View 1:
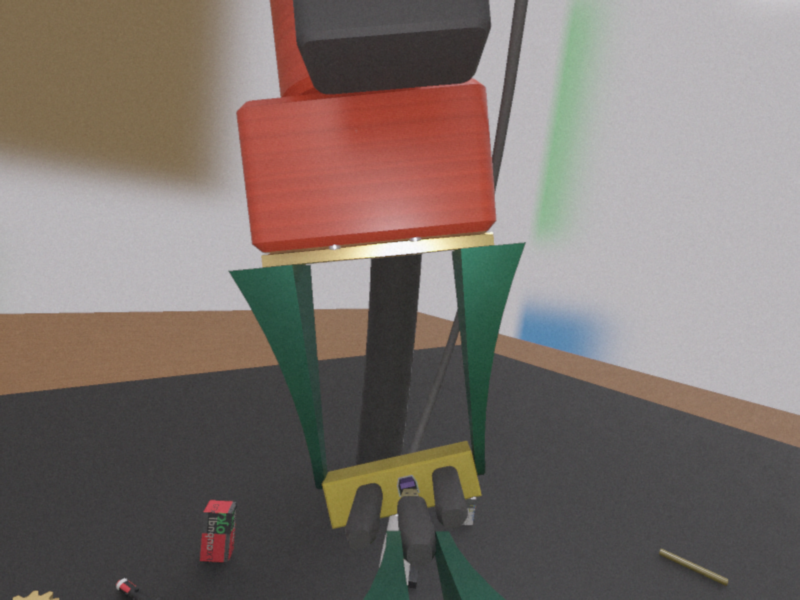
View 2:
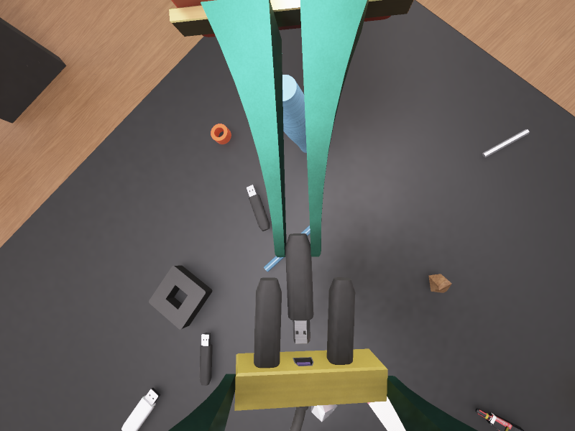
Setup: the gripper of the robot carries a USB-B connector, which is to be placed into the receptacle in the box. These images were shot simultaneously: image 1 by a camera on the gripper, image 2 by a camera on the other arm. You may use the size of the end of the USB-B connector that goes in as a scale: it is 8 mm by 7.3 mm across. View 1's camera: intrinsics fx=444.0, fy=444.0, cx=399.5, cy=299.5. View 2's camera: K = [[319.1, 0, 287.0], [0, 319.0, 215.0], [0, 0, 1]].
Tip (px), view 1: (410,497)
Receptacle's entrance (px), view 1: (407,485)
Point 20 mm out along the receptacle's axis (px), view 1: (406,505)
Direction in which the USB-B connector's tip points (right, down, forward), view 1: [-0.04, 0.09, 1.00]
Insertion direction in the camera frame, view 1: [0.03, 0.01, 1.00]
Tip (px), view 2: (301,340)
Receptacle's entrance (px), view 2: (303,361)
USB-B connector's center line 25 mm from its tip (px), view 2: (299,290)
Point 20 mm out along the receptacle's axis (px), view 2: (305,320)
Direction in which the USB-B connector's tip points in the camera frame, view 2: [0.04, 1.00, 0.09]
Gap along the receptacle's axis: 0.96 cm
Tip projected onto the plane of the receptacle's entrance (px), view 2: (301,360)
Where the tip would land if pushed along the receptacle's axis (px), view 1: (410,488)
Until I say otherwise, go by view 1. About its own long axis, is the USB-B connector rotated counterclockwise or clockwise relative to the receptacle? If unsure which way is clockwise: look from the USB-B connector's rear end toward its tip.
Clockwise
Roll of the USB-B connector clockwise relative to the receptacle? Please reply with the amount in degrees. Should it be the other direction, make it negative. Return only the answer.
15
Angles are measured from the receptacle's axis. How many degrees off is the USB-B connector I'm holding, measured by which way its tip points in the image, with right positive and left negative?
-4°
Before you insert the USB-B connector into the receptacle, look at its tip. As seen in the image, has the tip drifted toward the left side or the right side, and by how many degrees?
The left side, 4 degrees
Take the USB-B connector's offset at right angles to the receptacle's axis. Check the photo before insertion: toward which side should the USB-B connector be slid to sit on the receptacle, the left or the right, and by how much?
The left, 1.3 mm
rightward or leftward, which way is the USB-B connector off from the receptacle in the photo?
rightward
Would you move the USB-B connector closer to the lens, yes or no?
Yes
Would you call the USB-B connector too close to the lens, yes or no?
No
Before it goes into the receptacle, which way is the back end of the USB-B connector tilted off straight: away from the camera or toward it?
The back end is tilted 4° toward the camera.
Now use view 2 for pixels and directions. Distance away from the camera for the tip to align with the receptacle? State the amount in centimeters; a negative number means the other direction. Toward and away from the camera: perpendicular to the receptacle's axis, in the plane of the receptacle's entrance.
-0.14
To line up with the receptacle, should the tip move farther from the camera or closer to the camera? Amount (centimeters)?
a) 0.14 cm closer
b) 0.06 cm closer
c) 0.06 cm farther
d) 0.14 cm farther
a
